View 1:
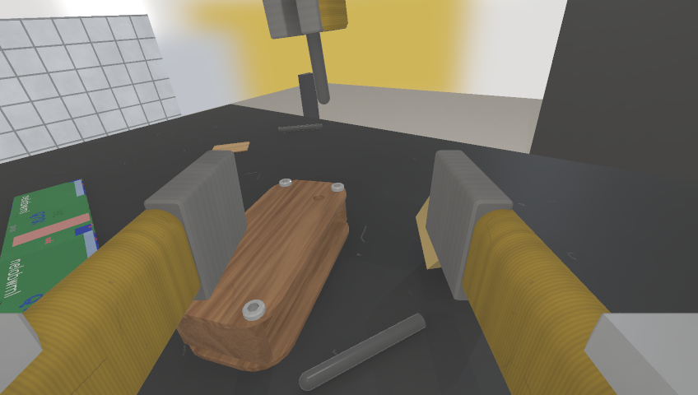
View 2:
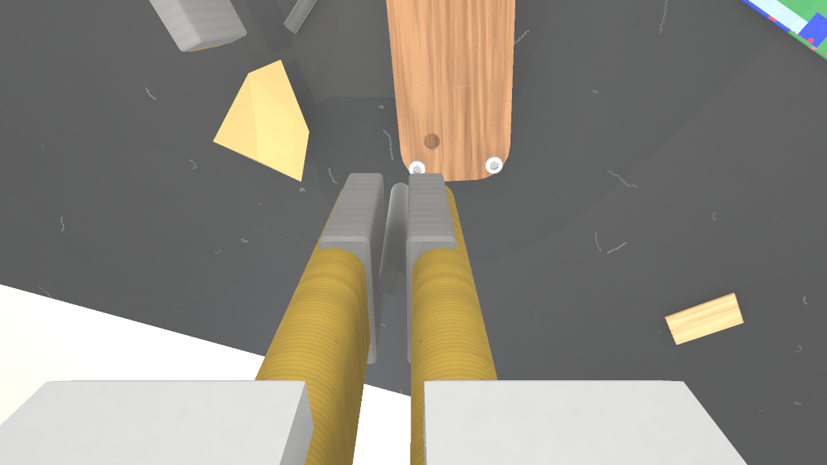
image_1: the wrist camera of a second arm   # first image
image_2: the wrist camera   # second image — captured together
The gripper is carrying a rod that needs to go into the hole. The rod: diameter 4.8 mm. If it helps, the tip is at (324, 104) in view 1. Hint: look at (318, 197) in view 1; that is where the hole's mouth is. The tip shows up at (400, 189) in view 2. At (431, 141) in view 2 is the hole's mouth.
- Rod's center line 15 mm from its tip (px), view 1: (317, 61)
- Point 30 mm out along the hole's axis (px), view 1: (310, 132)
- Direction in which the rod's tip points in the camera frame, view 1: [0.13, 0.87, 0.47]
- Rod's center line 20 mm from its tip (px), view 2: (398, 223)
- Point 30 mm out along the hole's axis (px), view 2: (428, 168)
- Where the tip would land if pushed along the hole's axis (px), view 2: (413, 147)
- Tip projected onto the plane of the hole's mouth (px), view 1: (334, 196)
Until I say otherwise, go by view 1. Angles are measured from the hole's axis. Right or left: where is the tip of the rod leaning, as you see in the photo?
right
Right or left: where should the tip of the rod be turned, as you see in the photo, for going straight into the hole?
left
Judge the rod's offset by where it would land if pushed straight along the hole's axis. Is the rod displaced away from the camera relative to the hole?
No
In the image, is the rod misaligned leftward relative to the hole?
No
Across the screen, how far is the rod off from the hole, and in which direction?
6.8 mm to the right
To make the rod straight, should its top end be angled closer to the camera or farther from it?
It should be angled closer to the camera.
